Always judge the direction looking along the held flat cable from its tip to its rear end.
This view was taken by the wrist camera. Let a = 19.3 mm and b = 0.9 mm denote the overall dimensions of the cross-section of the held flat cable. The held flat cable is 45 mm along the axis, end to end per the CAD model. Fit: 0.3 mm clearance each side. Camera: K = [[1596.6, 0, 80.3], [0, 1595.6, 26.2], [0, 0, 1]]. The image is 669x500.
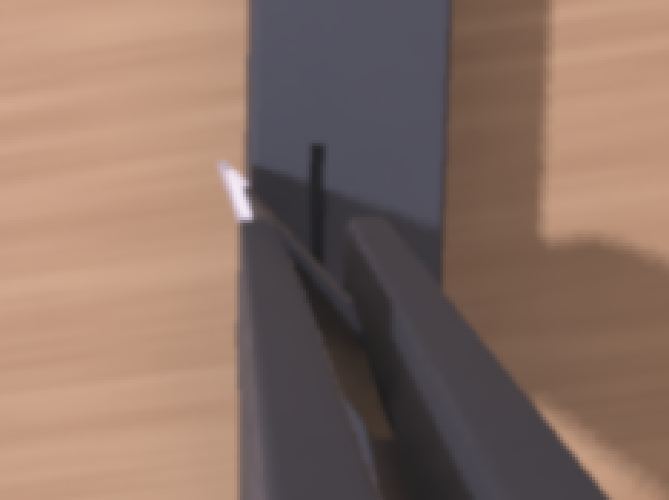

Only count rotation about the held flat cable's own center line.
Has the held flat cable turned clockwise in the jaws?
yes

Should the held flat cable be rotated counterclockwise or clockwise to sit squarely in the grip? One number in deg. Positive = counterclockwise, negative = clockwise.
20
